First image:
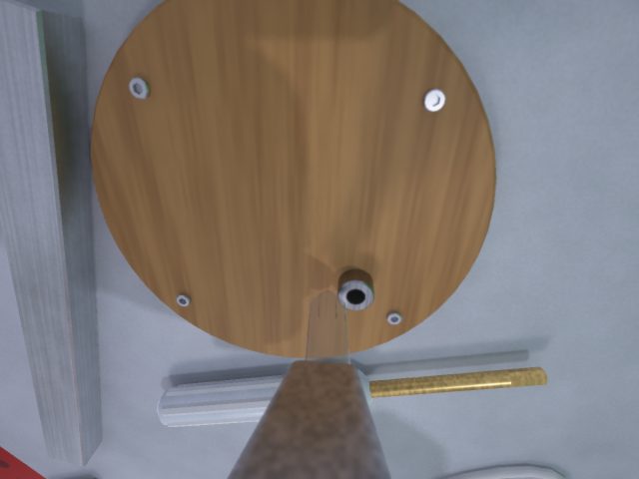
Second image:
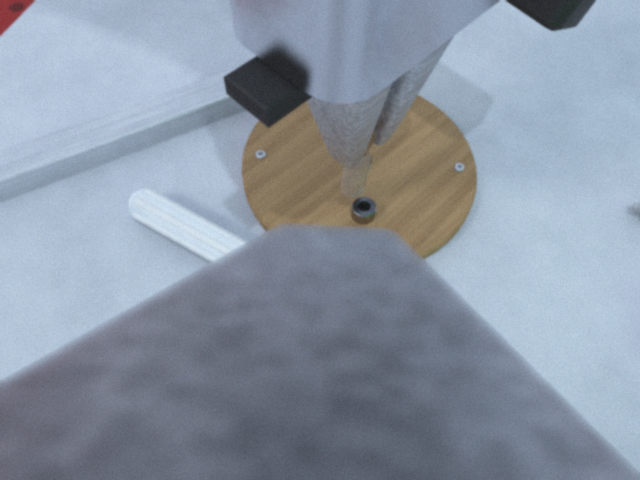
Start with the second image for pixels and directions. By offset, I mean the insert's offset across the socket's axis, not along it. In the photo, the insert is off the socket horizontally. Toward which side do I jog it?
The right side

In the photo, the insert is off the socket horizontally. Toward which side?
The left side

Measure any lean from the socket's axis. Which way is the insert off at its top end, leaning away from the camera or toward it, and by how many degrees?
Toward the camera, 2°

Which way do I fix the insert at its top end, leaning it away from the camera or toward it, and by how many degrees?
Away from the camera, 2°

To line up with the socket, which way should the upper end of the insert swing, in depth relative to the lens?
Away from the lens

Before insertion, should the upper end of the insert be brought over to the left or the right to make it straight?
left

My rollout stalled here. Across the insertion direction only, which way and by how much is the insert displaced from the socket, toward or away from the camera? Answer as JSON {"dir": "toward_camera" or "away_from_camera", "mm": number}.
{"dir": "away_from_camera", "mm": 4}

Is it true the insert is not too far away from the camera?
No

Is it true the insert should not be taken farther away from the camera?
Yes
